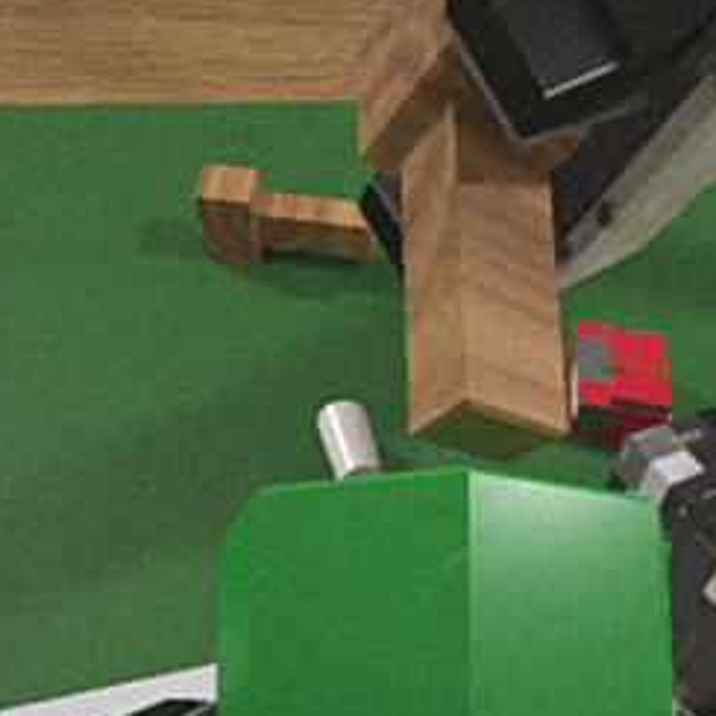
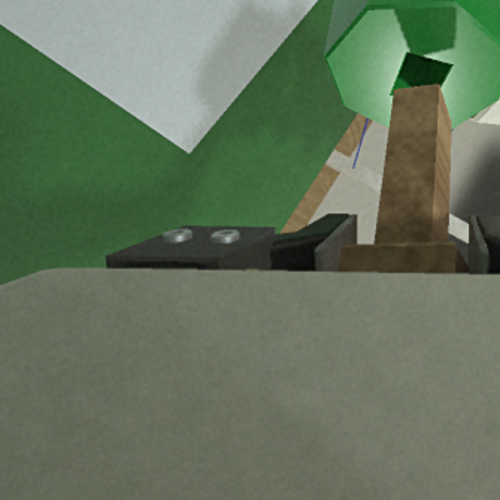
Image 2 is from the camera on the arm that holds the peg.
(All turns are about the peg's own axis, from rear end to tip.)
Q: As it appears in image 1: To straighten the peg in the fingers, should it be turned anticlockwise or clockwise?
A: Anticlockwise
